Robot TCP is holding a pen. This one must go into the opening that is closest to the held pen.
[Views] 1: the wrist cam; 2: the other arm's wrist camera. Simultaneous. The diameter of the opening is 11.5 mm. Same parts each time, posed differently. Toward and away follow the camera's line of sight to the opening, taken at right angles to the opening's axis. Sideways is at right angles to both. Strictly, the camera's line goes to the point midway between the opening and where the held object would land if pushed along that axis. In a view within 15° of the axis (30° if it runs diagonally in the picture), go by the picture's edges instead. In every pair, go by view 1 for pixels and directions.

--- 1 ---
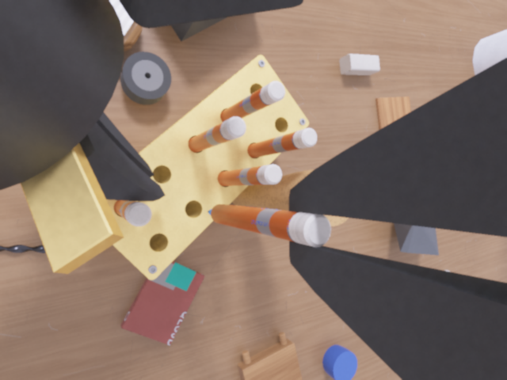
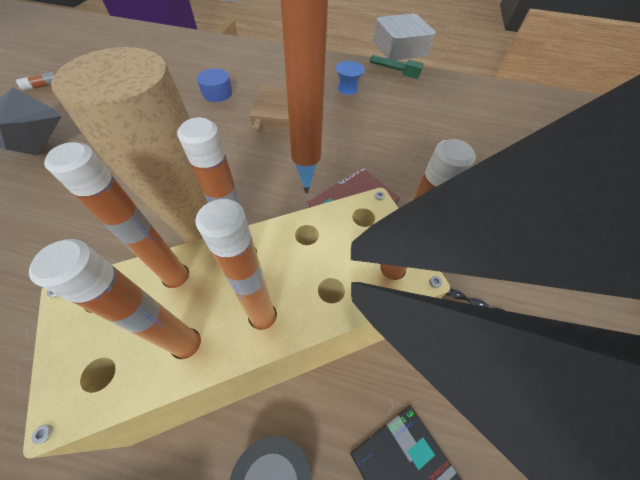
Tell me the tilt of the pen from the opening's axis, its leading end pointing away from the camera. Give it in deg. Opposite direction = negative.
0
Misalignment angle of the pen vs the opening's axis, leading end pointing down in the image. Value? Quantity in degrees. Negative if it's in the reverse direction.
0
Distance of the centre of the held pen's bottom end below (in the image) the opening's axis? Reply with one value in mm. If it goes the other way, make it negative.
0

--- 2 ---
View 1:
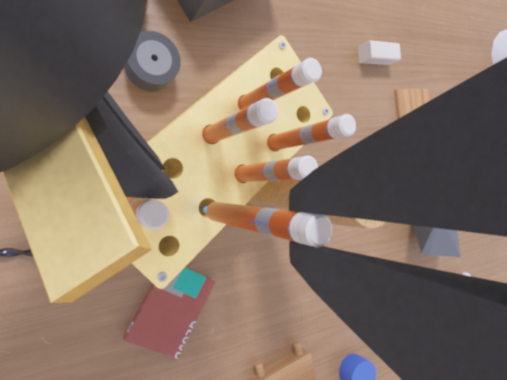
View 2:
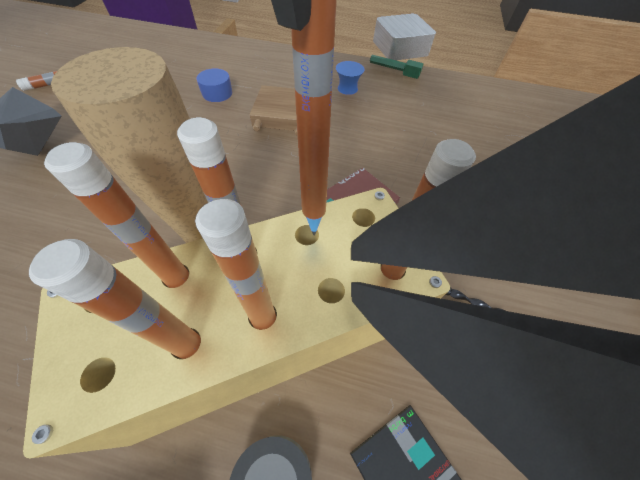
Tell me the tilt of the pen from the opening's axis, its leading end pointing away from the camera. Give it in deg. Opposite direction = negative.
-1
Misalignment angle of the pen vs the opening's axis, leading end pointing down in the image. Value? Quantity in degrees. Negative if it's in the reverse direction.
0
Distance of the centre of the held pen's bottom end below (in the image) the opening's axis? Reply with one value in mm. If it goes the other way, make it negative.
1

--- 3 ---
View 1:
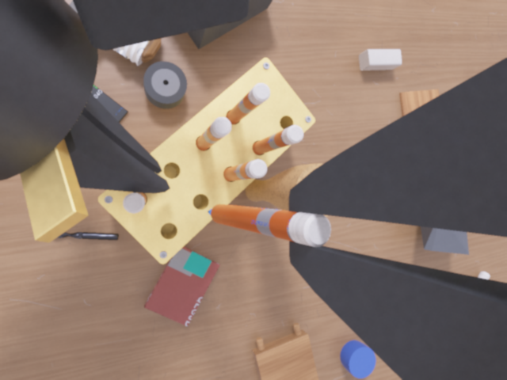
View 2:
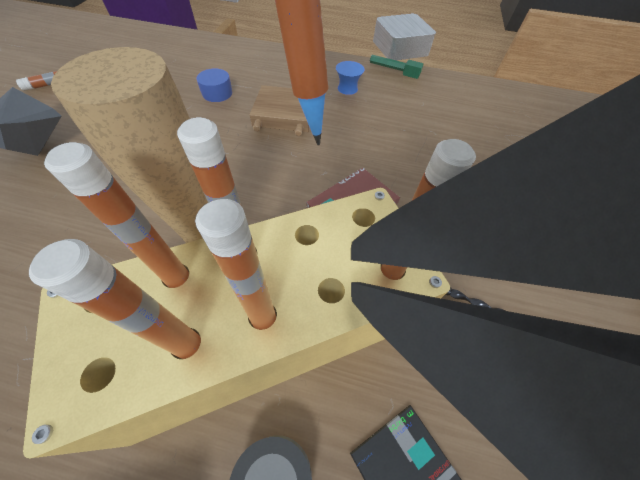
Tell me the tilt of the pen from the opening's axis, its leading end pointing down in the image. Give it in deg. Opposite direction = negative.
0
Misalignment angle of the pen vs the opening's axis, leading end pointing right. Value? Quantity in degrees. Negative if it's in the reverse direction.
-9
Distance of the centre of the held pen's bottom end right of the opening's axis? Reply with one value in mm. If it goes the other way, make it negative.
-3

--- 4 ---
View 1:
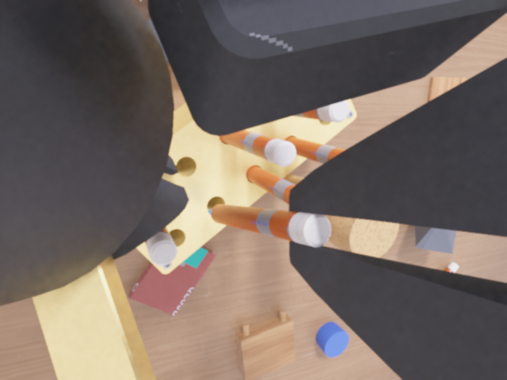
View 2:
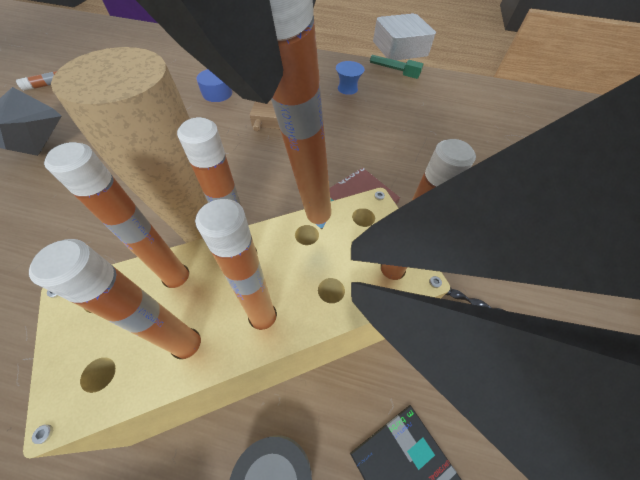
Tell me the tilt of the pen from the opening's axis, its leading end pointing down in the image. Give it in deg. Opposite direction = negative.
15
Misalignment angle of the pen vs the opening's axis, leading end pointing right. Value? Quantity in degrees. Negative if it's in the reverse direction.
-3
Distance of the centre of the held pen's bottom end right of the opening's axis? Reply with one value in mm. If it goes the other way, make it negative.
-7

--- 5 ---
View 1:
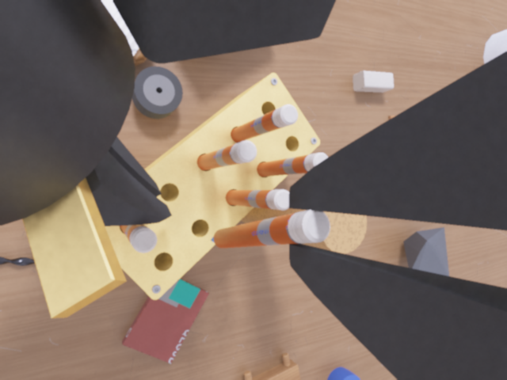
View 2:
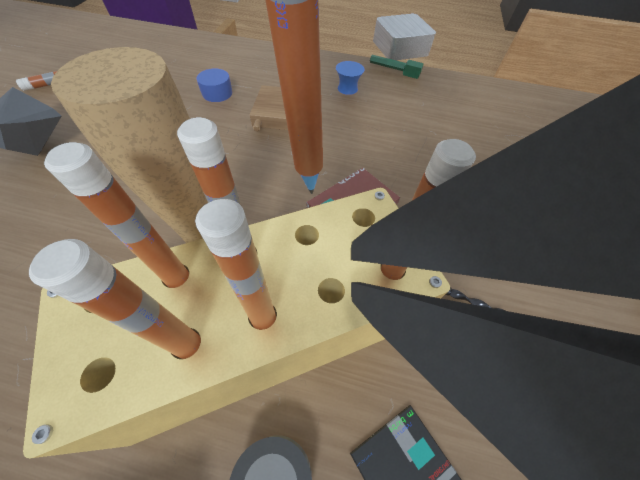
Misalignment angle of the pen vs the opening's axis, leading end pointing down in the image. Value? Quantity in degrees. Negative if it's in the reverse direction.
9
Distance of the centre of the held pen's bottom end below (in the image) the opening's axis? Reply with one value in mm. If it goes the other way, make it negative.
4

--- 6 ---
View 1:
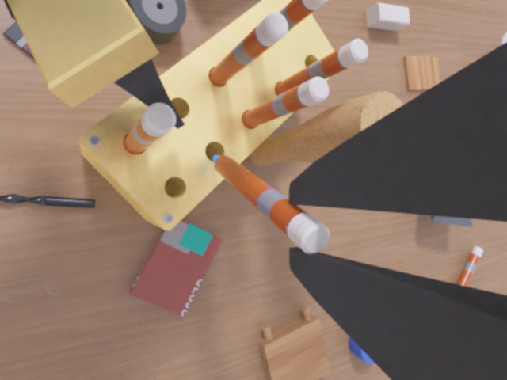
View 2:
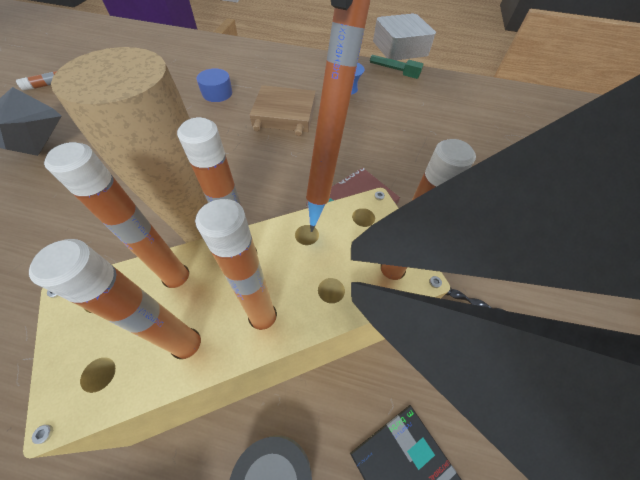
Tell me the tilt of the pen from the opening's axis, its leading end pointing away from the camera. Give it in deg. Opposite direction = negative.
7
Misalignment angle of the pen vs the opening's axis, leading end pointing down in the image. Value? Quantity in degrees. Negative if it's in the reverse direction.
-19
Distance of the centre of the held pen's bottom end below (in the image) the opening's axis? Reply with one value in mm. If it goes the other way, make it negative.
2
